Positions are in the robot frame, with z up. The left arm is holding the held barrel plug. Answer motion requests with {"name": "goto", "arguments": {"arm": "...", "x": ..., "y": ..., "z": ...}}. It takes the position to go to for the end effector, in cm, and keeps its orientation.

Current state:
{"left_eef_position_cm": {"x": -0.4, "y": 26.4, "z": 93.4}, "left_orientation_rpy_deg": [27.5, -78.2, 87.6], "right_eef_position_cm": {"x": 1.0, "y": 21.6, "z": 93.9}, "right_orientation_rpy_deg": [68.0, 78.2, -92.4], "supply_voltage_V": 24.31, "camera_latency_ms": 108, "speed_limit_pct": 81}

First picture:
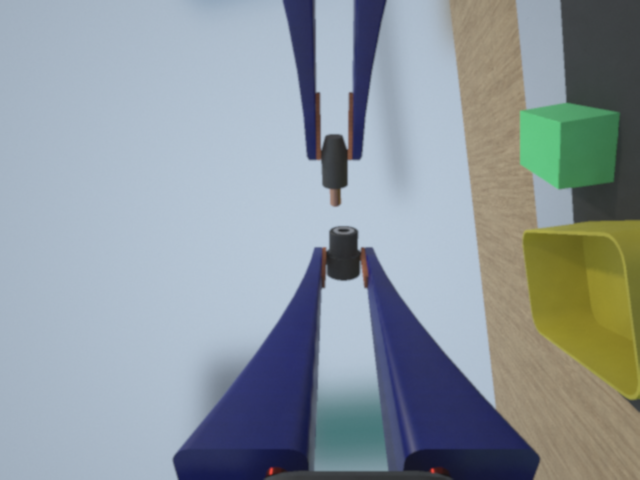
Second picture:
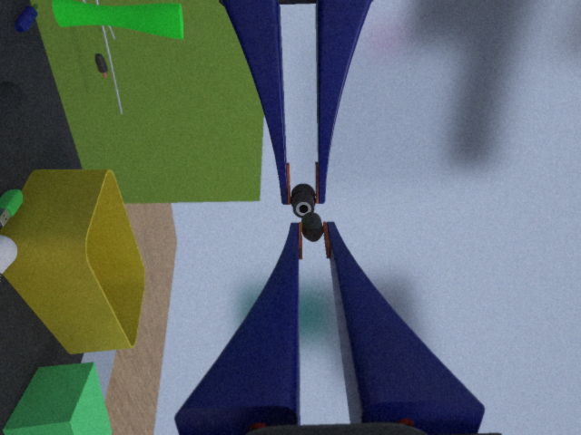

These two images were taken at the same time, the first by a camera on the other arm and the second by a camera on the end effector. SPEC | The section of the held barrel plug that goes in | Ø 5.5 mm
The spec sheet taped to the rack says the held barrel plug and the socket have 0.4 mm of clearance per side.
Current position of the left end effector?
{"x": -0.4, "y": 26.4, "z": 93.4}
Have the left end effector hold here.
{"name": "goto", "arguments": {"arm": "left", "x": -0.4, "y": 26.4, "z": 93.4}}
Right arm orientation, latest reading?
[68.0, 78.2, -92.4]
